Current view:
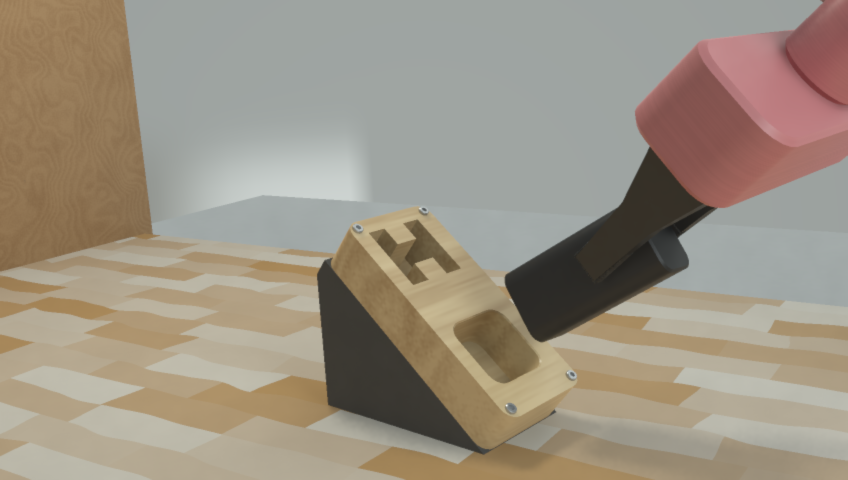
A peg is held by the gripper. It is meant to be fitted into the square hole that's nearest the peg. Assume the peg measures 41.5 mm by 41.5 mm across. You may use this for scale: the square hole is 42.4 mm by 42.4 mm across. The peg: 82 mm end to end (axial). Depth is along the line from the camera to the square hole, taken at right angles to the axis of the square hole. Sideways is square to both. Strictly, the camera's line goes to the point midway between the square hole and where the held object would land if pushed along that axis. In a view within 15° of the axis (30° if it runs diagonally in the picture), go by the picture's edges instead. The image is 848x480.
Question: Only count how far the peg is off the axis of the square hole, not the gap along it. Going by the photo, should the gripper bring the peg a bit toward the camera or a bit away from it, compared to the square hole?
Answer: A bit toward the camera, 19.8 mm.
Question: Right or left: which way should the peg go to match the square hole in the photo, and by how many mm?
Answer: Left, 2.5 mm
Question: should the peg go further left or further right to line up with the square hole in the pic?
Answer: further left
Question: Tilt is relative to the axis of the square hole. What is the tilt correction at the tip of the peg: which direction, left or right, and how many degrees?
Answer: Right, 21°
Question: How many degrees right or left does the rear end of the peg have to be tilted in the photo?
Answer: 21° left.
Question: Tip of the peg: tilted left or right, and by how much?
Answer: Left by 21°
